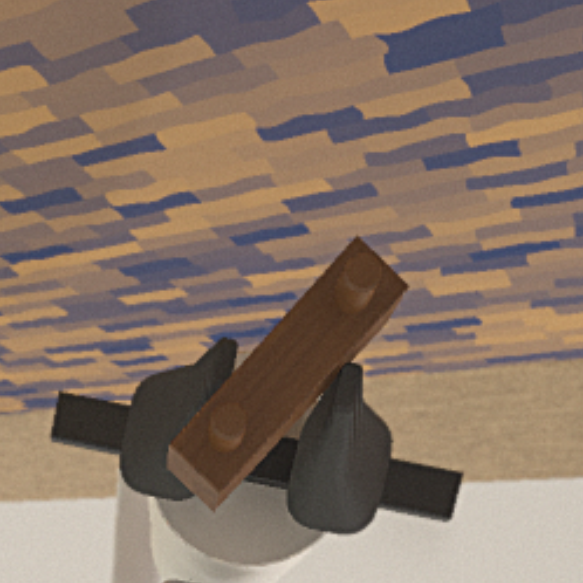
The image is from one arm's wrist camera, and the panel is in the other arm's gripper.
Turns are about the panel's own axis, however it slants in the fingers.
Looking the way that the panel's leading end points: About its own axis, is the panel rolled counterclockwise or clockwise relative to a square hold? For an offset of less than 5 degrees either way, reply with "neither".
counterclockwise
